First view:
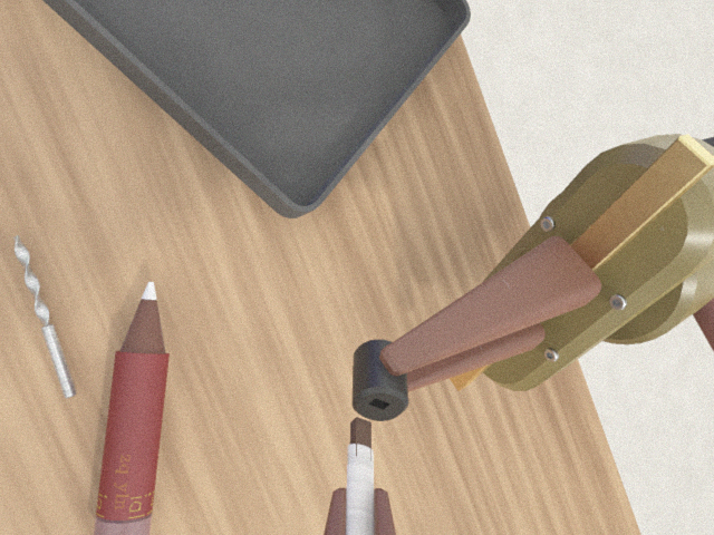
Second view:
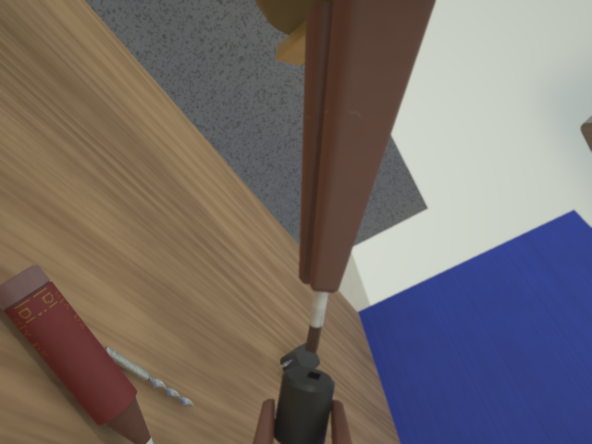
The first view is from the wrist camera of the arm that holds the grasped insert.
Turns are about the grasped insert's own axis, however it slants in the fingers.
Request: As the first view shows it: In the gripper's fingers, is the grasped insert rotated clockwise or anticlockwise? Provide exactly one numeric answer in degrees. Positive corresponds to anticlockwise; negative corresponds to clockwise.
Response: -31
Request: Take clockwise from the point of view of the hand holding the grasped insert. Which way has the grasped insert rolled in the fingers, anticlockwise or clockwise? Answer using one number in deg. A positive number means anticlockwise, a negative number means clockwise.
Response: -31
